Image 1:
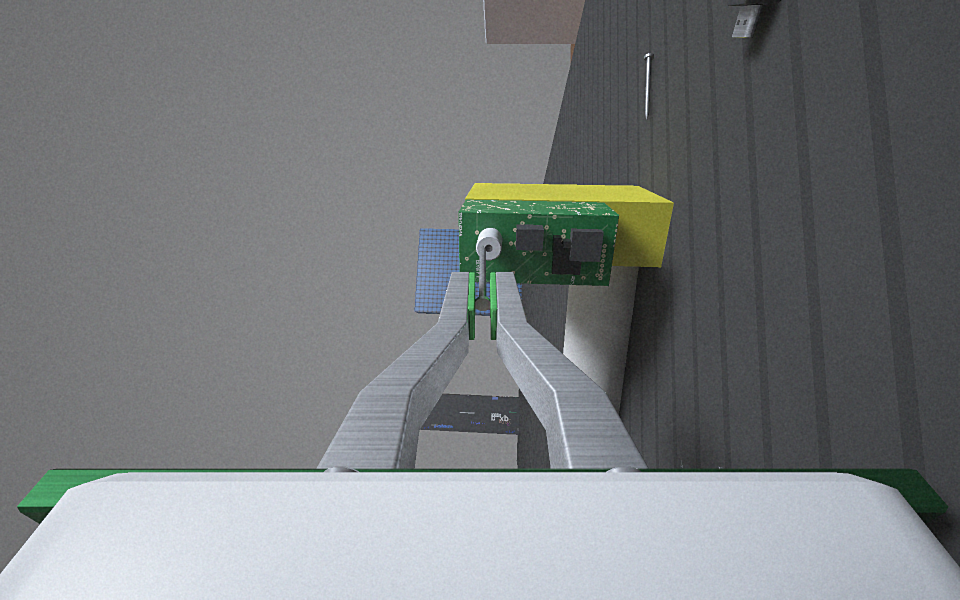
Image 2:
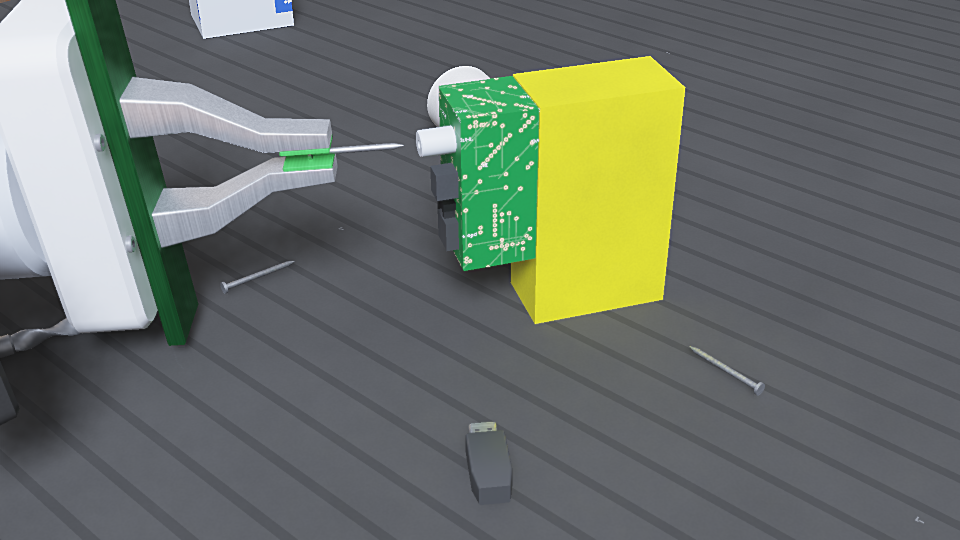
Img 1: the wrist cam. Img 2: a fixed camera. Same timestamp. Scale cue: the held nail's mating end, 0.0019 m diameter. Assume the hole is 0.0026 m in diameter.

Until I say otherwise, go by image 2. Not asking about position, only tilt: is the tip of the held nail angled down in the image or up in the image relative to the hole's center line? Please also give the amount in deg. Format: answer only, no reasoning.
down, 3.9°

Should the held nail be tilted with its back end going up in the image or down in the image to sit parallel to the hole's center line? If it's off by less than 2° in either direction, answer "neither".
down

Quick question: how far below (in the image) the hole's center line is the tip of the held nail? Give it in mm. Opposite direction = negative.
0

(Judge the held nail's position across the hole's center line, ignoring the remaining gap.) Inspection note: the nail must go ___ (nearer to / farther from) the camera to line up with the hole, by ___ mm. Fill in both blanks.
Farther from, 3 mm

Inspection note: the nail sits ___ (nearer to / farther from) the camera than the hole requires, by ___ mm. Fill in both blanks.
Nearer to, 3 mm

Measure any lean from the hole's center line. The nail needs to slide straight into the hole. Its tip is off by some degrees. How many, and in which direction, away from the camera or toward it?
15.6 degrees, toward the camera.

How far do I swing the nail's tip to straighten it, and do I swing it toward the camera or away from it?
15.6°, away from the camera
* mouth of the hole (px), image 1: (488, 248)
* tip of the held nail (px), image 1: (482, 245)
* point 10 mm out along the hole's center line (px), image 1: (487, 257)
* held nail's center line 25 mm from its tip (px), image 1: (482, 295)
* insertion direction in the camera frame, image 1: [0.06, -0.40, 0.91]
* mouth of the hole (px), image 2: (418, 144)
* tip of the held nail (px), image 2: (403, 145)
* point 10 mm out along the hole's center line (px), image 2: (386, 148)
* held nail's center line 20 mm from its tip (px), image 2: (337, 150)
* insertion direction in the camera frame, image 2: [0.96, -0.17, 0.24]
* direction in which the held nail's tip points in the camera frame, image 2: [1.00, -0.07, -0.02]
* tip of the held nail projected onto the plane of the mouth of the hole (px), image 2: (420, 142)
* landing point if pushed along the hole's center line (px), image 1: (483, 240)

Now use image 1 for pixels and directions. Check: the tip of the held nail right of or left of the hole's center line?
left

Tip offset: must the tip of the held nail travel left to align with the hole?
no
